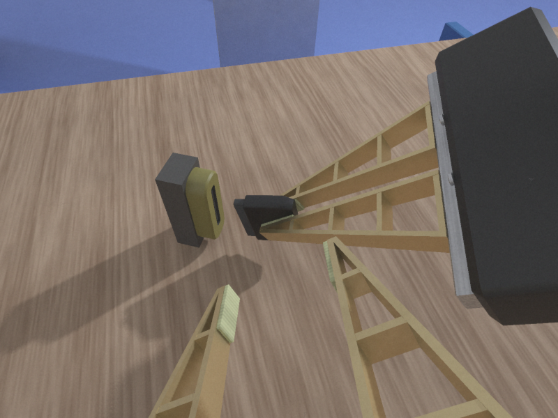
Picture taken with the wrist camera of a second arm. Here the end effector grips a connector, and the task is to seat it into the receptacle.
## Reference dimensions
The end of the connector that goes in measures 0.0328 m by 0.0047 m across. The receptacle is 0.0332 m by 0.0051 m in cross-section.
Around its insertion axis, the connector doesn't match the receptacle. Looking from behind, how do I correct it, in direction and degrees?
Clockwise by 4°
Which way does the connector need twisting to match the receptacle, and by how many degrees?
Clockwise, 4°
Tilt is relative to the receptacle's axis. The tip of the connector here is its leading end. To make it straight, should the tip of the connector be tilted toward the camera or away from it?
The tip should be tilted 7° toward the camera.
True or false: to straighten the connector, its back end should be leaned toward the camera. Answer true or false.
false
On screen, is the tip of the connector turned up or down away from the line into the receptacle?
down
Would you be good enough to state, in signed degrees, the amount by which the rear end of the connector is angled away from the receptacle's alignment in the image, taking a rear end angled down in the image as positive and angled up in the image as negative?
-10°
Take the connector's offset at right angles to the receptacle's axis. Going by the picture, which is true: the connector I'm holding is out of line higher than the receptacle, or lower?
lower
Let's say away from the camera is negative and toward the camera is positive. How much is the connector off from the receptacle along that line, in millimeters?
-5.8 mm
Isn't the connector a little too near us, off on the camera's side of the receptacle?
No
